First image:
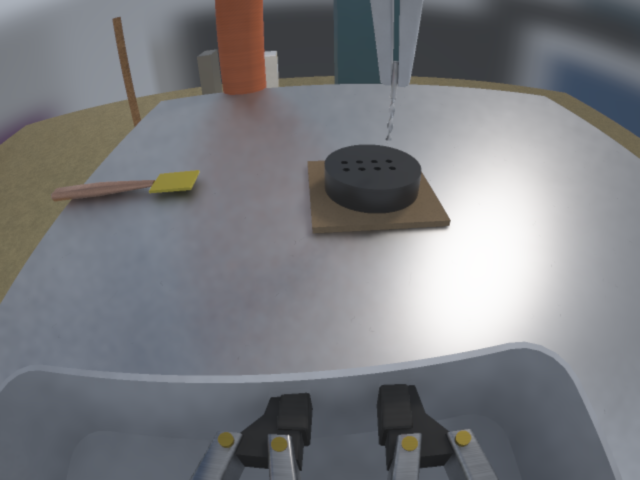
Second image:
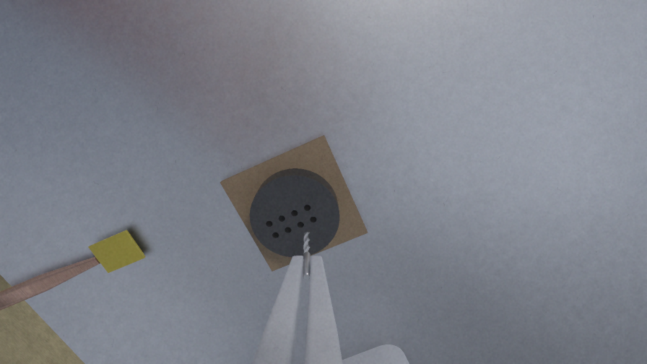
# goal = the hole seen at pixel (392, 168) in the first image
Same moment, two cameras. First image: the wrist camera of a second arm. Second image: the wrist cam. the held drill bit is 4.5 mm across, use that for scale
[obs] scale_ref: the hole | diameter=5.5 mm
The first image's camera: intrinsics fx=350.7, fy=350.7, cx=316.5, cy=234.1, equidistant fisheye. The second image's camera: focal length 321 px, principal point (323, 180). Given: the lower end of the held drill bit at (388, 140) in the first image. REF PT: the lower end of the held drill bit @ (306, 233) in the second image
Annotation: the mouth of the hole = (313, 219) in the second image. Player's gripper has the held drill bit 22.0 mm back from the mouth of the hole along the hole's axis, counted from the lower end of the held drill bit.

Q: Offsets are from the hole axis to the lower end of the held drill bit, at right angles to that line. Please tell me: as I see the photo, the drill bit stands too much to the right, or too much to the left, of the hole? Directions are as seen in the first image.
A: Too much to the left

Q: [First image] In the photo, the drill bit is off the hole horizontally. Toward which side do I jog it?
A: The right side
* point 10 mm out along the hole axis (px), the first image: (393, 156)
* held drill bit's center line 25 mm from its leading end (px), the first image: (392, 106)
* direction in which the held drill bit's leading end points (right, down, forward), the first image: [-0.01, 0.79, 0.61]
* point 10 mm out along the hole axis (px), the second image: (313, 225)
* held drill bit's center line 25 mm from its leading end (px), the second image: (306, 249)
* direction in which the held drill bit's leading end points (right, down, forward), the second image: [-0.05, -0.30, 0.95]
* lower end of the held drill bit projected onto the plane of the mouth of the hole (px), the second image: (307, 220)
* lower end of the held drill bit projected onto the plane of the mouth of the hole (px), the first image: (386, 167)
